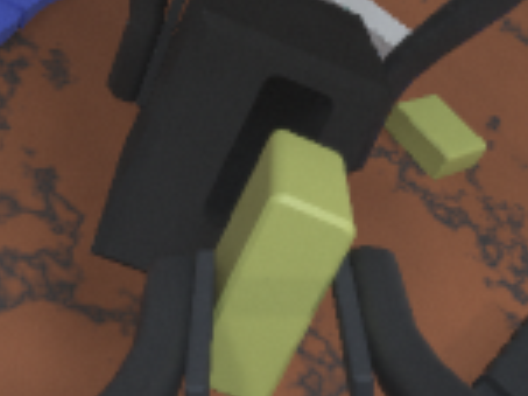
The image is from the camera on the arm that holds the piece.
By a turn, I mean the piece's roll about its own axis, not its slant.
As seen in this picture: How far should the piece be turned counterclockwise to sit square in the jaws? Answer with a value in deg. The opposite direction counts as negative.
+26
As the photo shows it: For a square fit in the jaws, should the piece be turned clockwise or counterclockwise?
counterclockwise
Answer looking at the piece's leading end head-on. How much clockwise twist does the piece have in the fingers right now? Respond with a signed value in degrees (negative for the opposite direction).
-26
